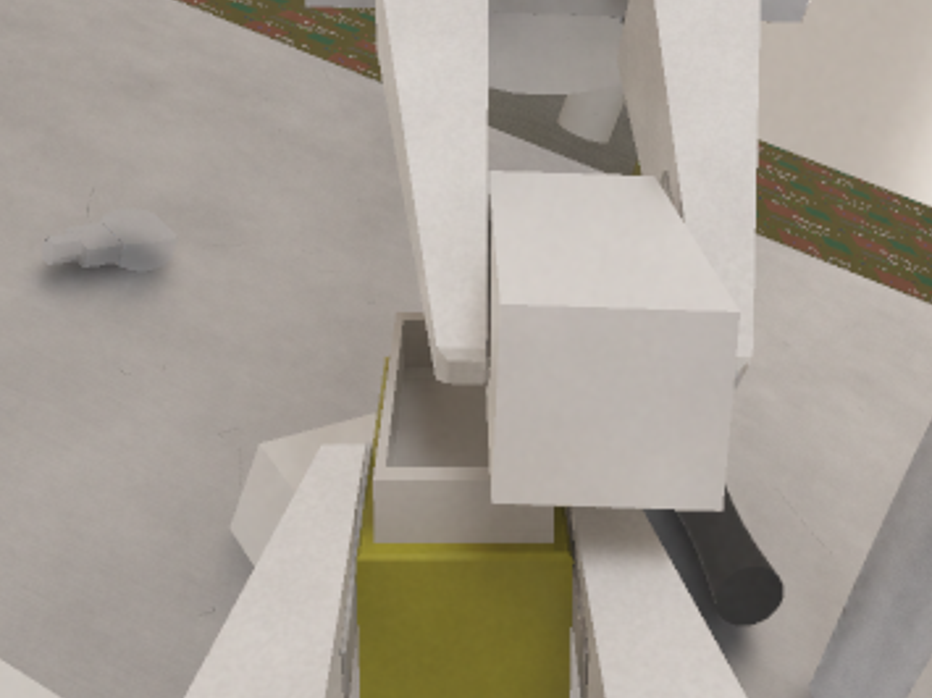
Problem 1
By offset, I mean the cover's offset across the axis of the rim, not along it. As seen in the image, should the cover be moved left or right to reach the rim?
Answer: Left
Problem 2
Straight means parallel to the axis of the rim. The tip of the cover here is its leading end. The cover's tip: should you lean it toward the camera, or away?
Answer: away
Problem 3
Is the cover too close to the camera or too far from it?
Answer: Too close
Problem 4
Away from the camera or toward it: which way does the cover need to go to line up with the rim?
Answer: away
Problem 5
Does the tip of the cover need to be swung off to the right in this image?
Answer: Yes.
